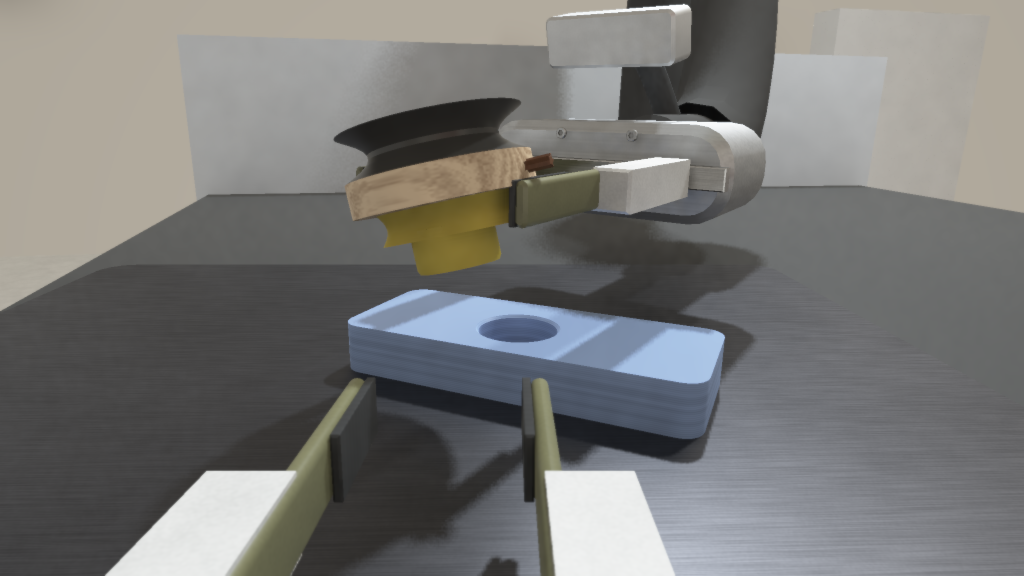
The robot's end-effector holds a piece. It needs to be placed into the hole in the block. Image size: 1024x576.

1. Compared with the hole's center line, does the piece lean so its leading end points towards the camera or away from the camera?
Towards
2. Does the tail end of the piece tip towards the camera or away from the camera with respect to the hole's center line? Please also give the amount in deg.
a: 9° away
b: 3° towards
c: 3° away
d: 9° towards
a
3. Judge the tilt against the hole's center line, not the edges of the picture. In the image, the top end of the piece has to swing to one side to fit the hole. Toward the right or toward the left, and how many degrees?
Toward the right, 12°
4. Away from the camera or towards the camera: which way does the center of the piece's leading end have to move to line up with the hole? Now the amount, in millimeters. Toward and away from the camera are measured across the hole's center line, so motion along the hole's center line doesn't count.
19 mm away
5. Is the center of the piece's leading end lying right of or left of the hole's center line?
Left
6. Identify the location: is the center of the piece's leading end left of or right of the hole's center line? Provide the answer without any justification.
Left
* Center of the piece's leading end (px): (460, 266)
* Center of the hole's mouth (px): (517, 327)
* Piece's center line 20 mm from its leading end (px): (446, 203)
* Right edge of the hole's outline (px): (557, 327)
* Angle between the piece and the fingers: 90°
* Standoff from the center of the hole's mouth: 27 mm
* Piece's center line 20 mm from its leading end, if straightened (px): (459, 203)
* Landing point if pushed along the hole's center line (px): (461, 346)
